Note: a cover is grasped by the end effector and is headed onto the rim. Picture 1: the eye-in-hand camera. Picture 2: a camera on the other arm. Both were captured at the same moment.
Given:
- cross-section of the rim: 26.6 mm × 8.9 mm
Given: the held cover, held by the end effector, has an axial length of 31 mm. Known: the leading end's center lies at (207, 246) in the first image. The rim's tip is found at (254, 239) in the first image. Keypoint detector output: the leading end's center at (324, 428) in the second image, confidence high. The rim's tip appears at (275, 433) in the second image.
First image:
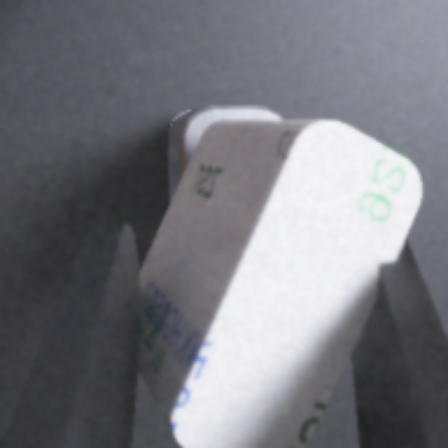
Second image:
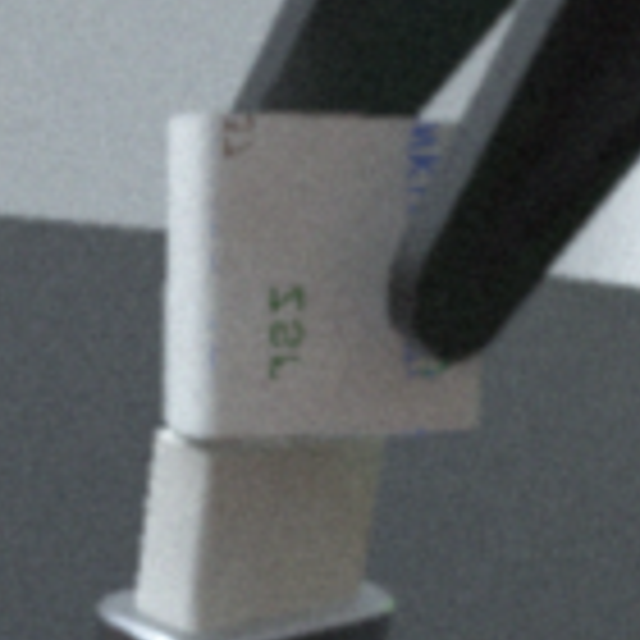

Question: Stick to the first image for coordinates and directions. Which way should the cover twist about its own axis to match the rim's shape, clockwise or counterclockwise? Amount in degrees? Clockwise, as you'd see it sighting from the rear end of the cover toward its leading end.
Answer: 25.6° counterclockwise

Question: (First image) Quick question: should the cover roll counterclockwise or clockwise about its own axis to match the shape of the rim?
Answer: Counterclockwise

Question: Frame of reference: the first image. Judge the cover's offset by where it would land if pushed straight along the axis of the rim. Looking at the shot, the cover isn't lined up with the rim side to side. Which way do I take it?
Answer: Right

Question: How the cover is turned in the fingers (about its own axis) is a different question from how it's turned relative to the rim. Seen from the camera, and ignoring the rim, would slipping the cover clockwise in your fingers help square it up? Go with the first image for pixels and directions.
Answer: No

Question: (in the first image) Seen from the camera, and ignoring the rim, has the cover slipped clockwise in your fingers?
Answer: Yes

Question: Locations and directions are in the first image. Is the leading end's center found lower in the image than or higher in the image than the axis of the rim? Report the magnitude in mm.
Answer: 0 mm

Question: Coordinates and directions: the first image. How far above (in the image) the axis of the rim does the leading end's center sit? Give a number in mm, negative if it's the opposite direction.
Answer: 0
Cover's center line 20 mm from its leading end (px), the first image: (259, 279)
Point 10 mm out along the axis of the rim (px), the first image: (266, 253)
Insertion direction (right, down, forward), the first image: [-0.12, -0.22, 0.97]
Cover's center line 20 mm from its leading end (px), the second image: (326, 229)
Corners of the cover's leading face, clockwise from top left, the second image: (159, 427), (432, 417), (489, 431), (201, 441)
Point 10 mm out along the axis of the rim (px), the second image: (289, 338)
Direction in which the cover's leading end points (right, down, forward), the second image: [-0.01, 0.98, 0.21]
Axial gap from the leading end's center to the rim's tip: 2 mm
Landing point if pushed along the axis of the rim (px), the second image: (321, 449)
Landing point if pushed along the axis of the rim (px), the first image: (205, 243)
